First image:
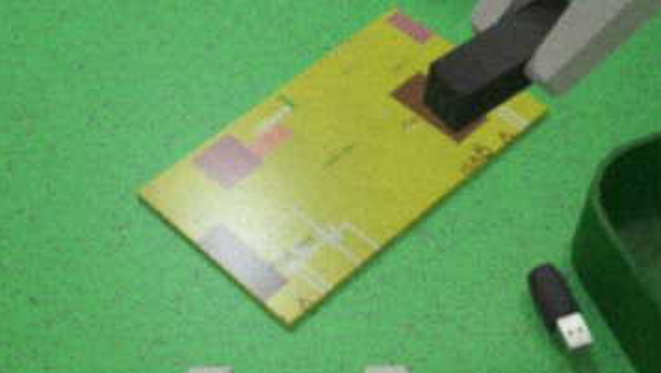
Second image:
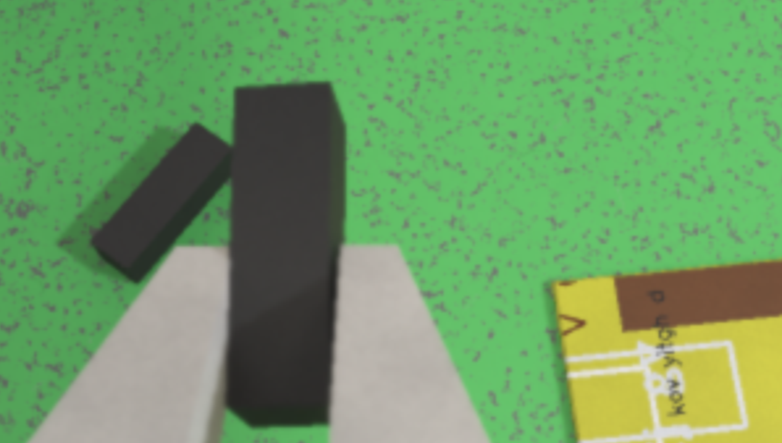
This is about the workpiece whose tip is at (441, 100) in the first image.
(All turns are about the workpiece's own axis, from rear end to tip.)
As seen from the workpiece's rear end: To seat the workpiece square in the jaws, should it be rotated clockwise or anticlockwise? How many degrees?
Clockwise, 7 degrees
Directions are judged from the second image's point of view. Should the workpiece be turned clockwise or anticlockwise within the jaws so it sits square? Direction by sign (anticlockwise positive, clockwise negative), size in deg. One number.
-7
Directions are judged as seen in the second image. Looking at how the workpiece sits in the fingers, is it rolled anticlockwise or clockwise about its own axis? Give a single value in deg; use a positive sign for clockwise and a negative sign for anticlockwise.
-7
